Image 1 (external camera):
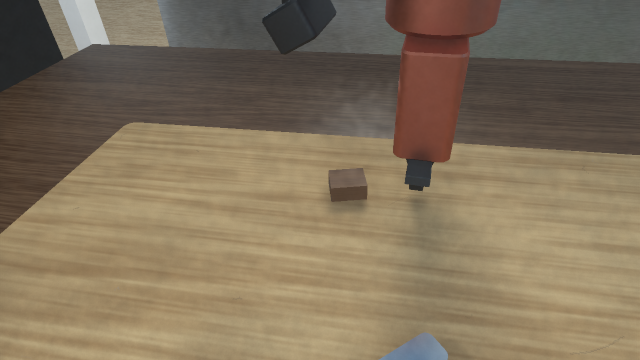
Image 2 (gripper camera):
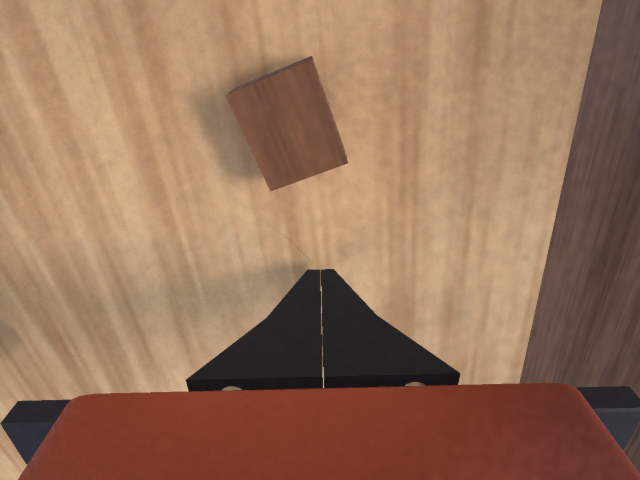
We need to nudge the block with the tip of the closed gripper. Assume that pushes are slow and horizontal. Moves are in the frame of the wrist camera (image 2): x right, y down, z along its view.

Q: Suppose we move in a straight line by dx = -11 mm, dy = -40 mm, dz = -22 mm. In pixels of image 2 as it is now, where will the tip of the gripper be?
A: [279, 137]

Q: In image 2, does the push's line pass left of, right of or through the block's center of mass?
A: Left of it

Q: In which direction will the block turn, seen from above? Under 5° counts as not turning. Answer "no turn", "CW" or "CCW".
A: CW
